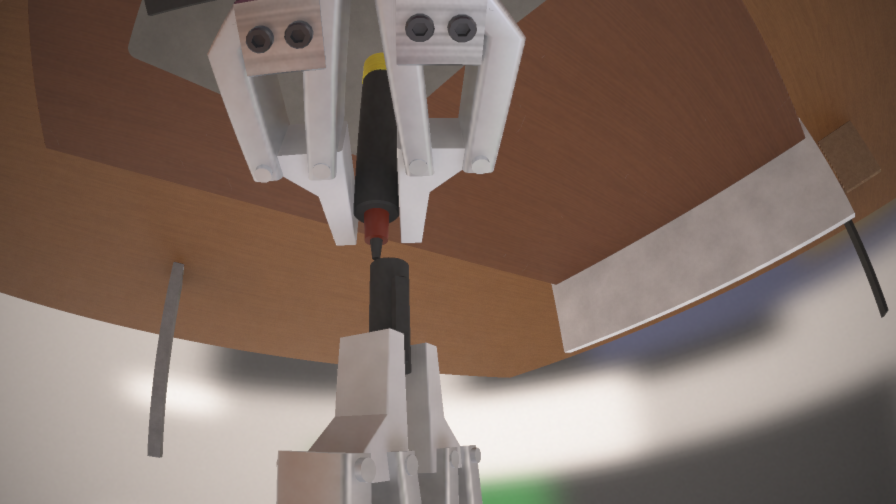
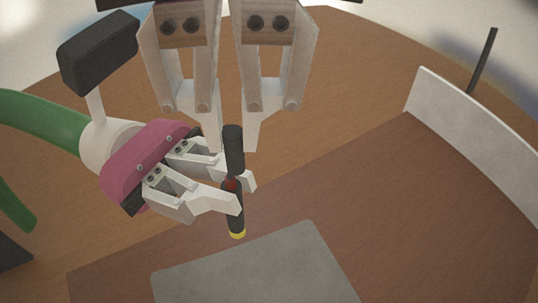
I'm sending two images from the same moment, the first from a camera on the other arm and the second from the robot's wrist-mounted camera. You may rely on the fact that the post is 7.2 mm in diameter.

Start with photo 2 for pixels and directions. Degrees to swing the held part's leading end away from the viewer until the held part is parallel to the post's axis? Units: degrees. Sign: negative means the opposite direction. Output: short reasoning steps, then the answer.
If it were straight, the held part would be seen about 39° from end-on
It's seen about 39° from end-on
Its tail end leans 39 - 39 = 0°
Final answer: 0
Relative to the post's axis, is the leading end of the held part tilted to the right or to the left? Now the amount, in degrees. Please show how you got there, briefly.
Leading end at (236, 168)
20 mm back along its center line: (233, 144)
If it were straight, that would be at (234, 144)
The difference has a component of 0.7 px to the left
At about 1.95 px/mm, that's 0.7 / 1.95 = 0.4 mm
Its tail end leans asin(0.4 / 20) = 1° that way, so its leading end points to the right
Final answer: right, 1°
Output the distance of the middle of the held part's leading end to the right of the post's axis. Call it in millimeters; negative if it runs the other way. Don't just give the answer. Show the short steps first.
Leading end at (236, 168), post at (229, 171)
Gap along the axis ≈ 0.8 mm
Pushed straight on, it lands at (236, 169)
Its miss has a component of 7.4 px to the right
Scale that way ≈ 1.74 px/mm
Offset = 7.4 / 1.74 = 4.3 mm
Final answer: +4.3
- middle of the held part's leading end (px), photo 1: (389, 265)
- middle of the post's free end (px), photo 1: (376, 258)
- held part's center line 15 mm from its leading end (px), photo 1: (389, 318)
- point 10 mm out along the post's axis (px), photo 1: (376, 294)
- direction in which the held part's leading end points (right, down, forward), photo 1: [-0.05, -0.89, 0.45]
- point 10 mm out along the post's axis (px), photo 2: (227, 160)
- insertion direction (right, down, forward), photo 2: [-0.04, 0.68, 0.73]
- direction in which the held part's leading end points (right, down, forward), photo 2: [-0.03, 0.67, 0.74]
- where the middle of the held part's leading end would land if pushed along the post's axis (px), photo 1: (389, 262)
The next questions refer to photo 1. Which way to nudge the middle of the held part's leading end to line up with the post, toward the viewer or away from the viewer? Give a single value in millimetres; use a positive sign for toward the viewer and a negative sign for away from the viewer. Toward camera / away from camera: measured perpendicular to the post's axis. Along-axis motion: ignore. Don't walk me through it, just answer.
+2.5
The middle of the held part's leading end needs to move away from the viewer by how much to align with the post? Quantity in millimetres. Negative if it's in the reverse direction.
-2.5
